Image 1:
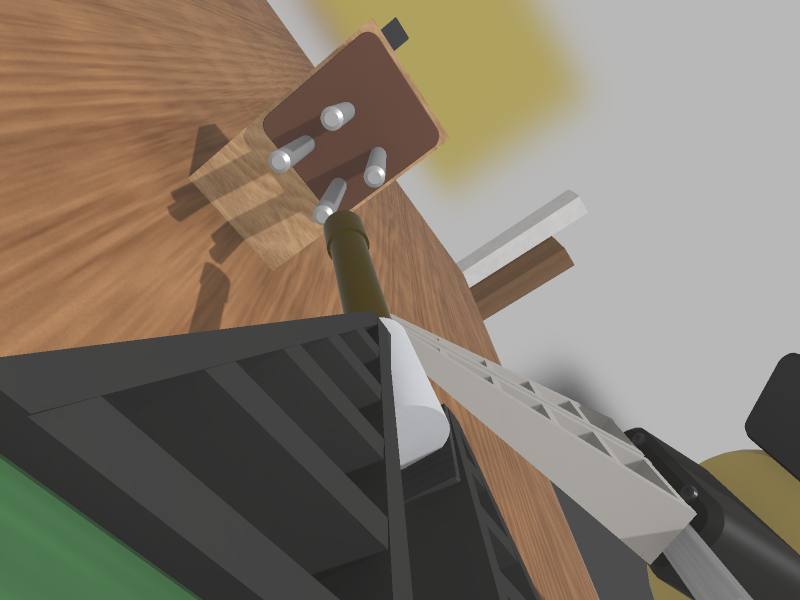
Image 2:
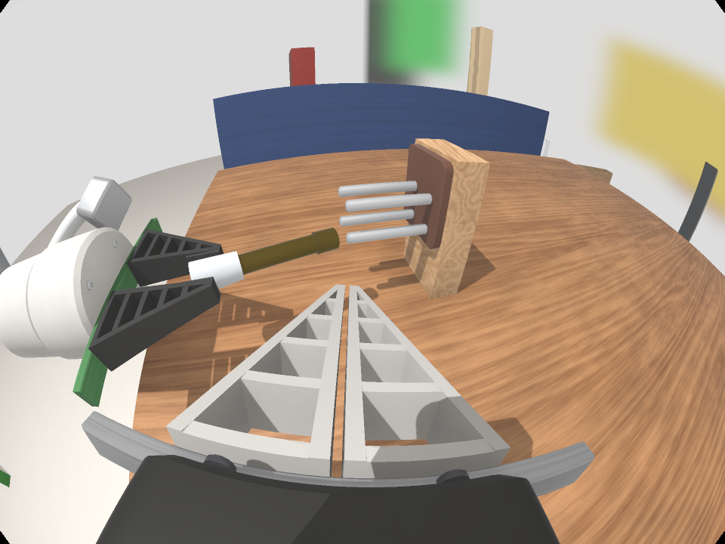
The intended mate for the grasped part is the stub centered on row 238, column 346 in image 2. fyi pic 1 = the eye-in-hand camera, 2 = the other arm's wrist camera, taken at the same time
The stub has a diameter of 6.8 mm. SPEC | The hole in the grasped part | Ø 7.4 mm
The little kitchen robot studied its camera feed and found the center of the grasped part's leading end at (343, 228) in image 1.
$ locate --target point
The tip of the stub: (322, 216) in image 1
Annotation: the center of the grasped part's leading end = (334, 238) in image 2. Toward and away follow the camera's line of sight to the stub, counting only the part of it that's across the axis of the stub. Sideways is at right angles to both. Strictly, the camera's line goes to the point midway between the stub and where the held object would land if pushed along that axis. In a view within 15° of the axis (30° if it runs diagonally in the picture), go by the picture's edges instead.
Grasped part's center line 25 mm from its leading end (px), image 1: (354, 271)
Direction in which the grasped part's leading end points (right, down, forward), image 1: [-0.21, -0.59, 0.78]
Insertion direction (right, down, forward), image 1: [0.00, -0.43, 0.90]
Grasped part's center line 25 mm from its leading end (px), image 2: (292, 249)
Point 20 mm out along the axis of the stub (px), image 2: (313, 243)
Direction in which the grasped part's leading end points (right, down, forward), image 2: [0.85, -0.29, 0.44]
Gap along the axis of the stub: 7.9 mm
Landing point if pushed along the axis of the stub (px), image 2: (348, 236)
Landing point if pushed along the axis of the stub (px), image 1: (345, 221)

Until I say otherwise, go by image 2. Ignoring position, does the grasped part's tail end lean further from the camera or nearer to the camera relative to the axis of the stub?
Nearer

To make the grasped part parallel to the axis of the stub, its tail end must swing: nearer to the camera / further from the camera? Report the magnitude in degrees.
Further, 15 degrees

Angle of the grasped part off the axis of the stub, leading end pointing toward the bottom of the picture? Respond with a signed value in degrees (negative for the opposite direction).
-7

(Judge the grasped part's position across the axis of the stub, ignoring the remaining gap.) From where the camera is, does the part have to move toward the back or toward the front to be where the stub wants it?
back

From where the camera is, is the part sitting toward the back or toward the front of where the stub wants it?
front

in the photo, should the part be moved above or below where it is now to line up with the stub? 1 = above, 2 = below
2

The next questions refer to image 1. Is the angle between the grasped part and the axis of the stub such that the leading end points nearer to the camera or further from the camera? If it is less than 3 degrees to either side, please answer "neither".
Nearer
